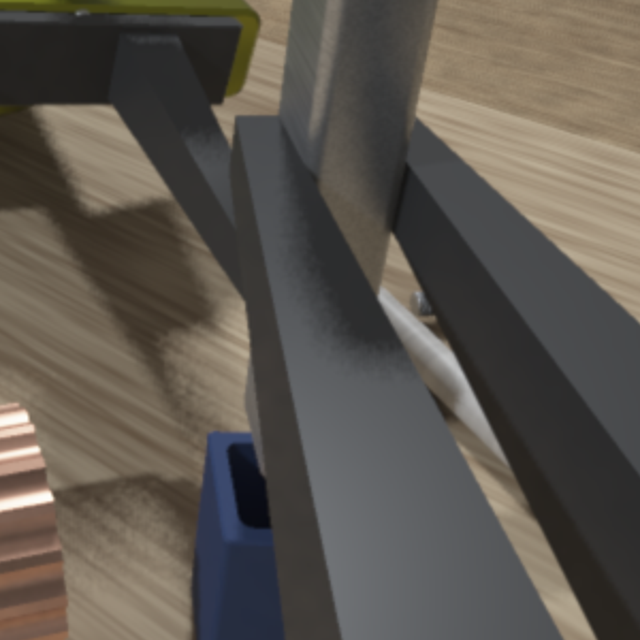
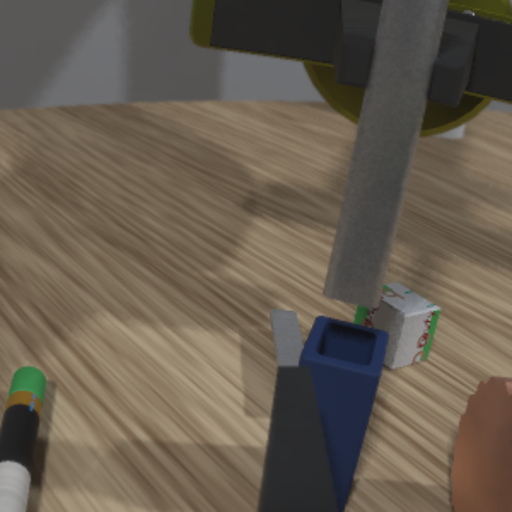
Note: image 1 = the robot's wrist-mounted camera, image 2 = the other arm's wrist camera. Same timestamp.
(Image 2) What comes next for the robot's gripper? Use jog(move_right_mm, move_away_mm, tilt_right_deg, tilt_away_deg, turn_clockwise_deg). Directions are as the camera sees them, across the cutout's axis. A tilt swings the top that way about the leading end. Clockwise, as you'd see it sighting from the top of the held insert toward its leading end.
jog(1.3, -1.4, -1, -2, 3)
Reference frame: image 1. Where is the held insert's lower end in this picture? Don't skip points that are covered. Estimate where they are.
(291, 435)
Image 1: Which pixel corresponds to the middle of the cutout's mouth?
(271, 484)
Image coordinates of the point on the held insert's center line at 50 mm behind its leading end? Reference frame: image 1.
(339, 131)
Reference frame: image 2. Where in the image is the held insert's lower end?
(352, 289)
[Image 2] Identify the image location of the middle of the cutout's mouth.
(347, 342)
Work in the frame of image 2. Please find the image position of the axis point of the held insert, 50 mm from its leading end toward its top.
(406, 43)
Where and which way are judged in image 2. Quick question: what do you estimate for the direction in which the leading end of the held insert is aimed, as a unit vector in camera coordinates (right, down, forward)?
[-0.15, 0.86, 0.49]
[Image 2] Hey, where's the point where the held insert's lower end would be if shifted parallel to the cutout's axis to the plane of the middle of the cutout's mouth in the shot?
(341, 338)
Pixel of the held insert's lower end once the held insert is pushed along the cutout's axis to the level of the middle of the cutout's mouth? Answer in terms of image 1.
(281, 491)
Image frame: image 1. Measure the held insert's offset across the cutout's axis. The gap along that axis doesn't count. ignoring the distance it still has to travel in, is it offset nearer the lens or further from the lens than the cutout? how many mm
nearer the lens, 0.9 mm
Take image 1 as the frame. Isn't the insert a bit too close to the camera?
Yes
